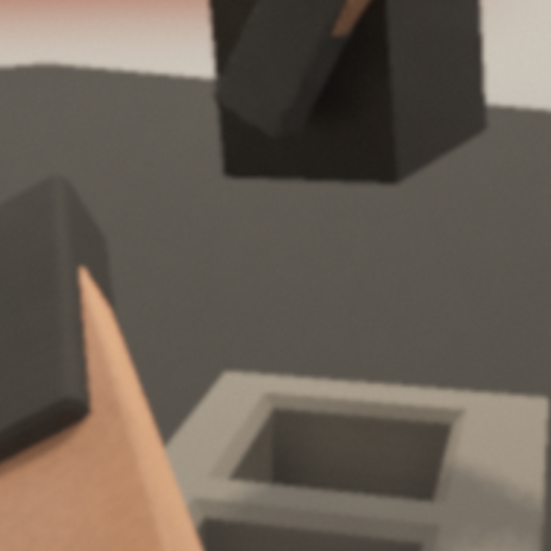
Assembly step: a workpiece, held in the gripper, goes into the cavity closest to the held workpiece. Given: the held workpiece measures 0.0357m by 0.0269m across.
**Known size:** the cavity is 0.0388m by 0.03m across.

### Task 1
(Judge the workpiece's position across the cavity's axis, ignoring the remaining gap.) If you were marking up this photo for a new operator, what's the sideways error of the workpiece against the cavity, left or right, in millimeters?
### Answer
Right, 1.7 mm
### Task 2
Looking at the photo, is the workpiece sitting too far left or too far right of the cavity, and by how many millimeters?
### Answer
Too far right, 1.7 mm
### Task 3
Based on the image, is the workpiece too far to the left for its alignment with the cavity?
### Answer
No
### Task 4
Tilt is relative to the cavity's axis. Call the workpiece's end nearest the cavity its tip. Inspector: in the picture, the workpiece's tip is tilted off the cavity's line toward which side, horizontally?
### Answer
Right
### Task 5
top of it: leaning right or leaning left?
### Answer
left
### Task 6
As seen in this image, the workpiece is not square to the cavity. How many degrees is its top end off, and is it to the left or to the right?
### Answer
4.4 degrees, to the left
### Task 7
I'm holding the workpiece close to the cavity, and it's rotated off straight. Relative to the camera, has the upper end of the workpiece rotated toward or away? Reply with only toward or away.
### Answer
toward
